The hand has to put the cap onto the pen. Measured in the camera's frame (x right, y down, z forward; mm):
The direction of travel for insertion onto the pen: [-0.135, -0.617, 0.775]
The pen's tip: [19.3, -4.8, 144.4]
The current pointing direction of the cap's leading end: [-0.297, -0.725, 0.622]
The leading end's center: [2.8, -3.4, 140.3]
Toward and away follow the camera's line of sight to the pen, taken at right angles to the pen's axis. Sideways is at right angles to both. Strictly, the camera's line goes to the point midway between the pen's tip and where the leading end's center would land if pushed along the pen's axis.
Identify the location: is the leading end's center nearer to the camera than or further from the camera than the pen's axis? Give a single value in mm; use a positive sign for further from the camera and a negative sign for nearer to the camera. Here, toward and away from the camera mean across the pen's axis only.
-6.4
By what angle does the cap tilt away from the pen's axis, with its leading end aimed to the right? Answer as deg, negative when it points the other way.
-6.1
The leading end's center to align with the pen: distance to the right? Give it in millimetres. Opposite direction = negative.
15.7
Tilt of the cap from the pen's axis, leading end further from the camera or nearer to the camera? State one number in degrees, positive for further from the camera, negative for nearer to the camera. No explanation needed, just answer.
-12.8
